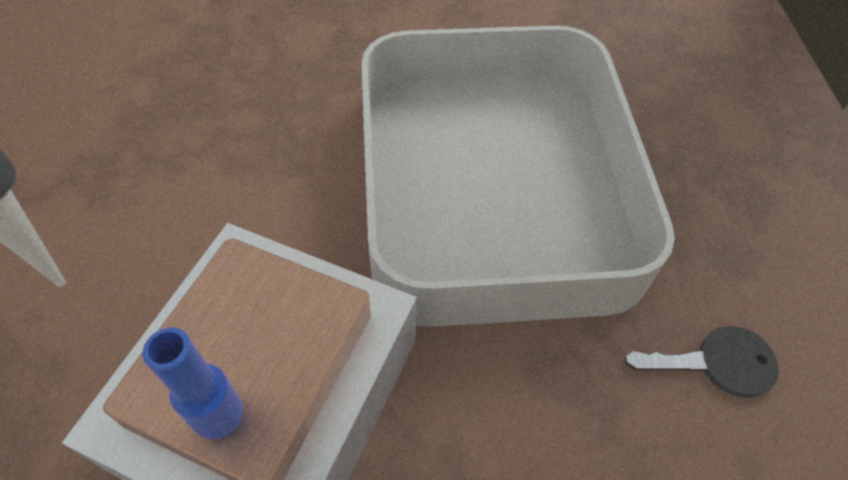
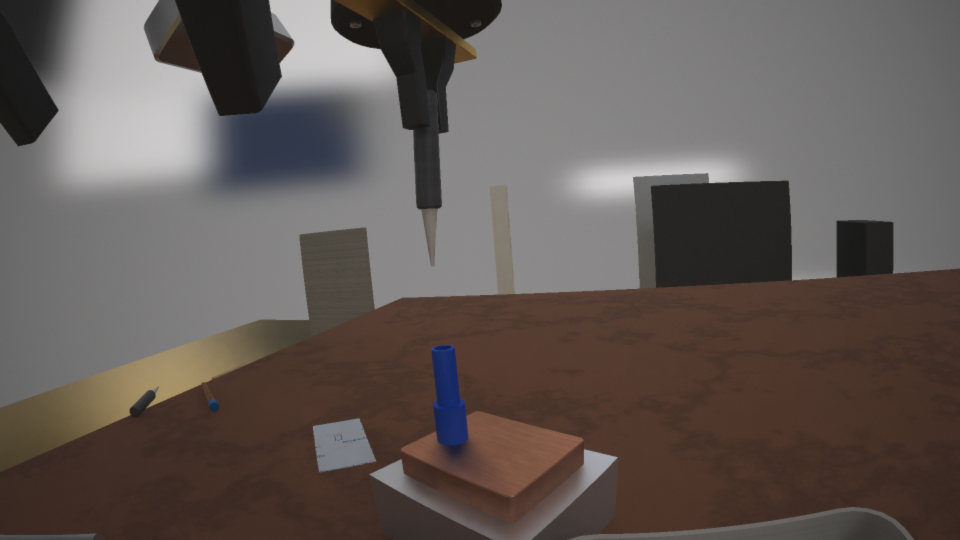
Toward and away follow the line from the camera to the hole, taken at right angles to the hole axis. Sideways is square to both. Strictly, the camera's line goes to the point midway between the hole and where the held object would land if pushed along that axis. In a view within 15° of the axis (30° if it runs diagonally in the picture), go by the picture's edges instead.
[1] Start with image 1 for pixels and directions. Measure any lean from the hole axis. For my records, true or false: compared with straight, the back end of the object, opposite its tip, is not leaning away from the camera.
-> False

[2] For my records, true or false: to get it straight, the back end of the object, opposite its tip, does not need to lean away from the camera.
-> True

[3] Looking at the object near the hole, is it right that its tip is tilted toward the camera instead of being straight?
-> Yes

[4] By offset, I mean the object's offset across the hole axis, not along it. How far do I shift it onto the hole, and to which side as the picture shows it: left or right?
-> 6 mm to the right

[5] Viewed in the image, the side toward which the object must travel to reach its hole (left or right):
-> Right

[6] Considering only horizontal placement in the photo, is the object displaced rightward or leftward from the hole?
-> It's displaced leftward.
